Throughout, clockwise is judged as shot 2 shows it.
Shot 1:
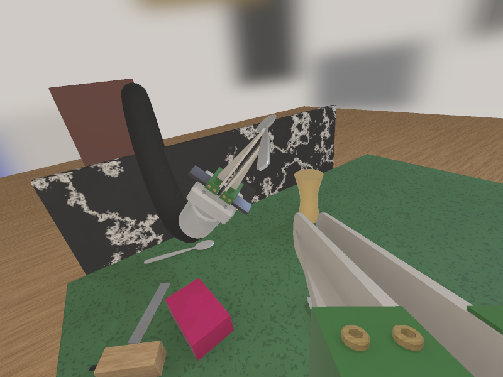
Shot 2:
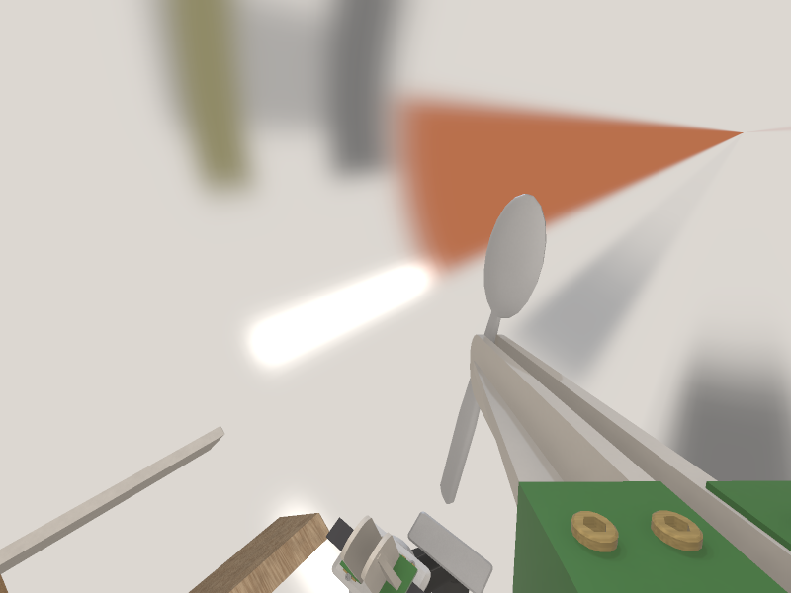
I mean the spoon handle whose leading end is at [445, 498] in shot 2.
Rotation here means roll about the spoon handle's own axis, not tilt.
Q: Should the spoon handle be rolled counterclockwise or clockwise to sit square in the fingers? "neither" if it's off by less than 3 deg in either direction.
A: clockwise

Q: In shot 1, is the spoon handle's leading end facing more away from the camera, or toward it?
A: toward

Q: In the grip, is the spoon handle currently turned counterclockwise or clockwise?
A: counterclockwise
